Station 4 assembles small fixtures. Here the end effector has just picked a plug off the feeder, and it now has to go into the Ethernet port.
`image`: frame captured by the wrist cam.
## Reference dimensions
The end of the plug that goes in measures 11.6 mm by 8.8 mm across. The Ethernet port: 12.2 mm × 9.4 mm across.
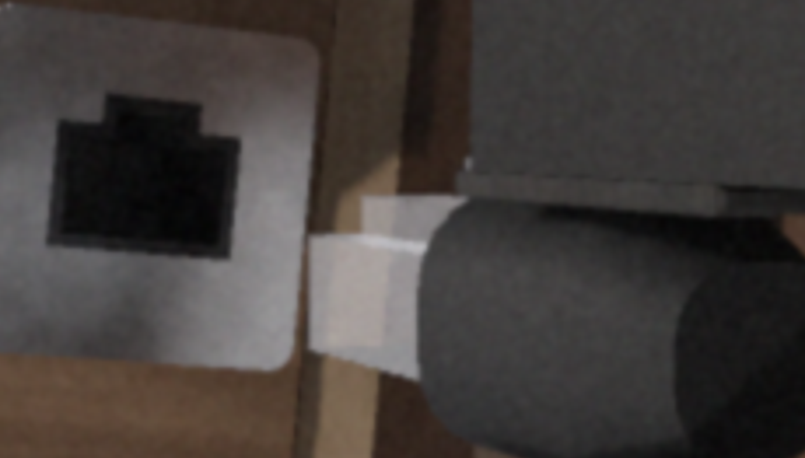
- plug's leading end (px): (397, 288)
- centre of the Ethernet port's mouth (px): (145, 191)
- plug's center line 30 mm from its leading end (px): (707, 350)
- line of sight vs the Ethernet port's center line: 18°
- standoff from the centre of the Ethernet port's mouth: 30.7 mm
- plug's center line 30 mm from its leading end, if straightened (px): (681, 340)
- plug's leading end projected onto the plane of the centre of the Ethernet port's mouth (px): (218, 255)
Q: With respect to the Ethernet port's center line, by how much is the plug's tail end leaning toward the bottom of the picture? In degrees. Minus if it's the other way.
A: 1
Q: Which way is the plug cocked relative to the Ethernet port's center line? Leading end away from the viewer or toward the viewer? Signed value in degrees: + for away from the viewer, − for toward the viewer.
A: -3
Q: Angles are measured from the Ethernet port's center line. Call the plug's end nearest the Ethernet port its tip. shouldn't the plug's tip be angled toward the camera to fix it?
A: no
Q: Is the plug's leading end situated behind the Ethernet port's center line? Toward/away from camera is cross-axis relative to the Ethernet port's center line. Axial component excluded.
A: yes
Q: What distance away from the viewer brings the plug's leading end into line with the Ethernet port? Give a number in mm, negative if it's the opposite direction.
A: -6.3
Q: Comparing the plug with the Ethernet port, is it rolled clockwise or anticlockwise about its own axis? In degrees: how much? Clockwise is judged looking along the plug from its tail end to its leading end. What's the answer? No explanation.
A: anticlockwise, 6°
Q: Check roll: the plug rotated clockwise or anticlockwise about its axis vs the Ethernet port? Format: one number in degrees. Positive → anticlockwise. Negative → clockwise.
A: 6
